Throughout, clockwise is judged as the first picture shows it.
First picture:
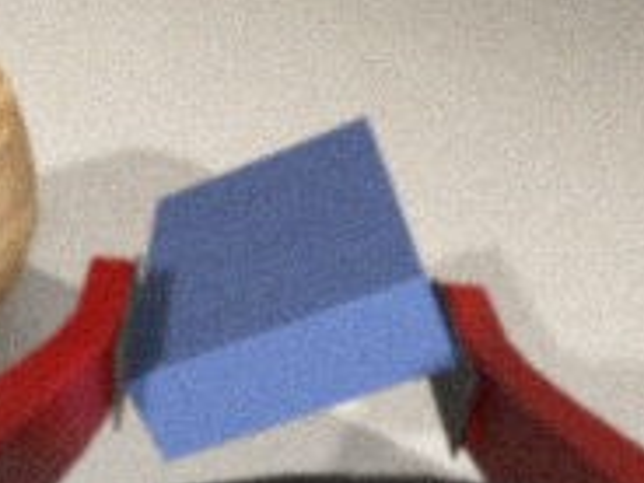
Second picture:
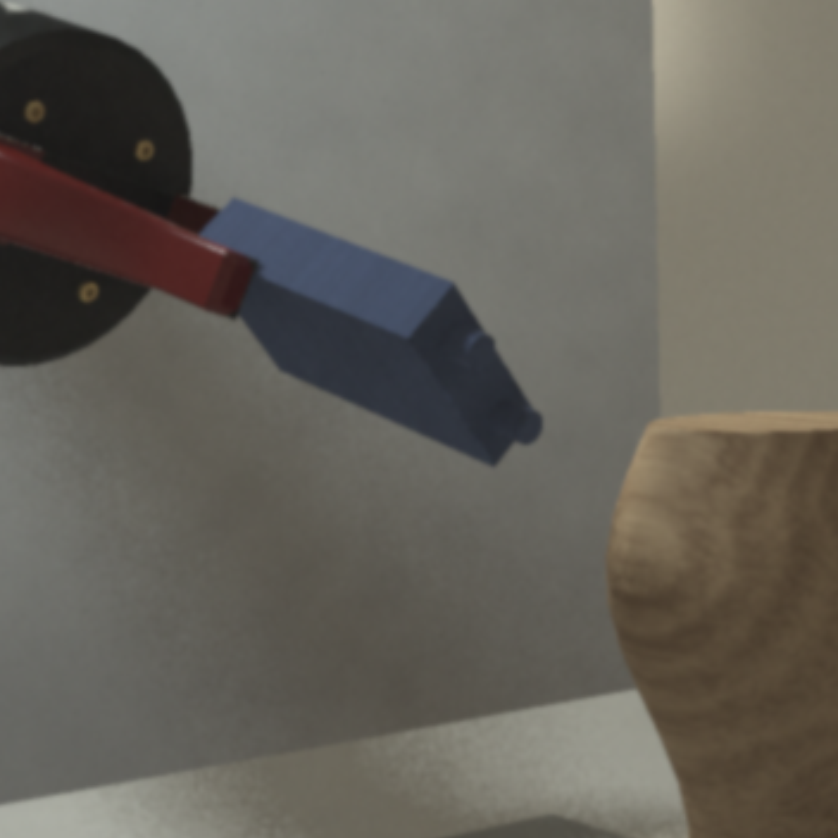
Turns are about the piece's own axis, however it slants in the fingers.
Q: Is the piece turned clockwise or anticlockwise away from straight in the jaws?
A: Anticlockwise
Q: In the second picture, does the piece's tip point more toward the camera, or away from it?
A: Toward
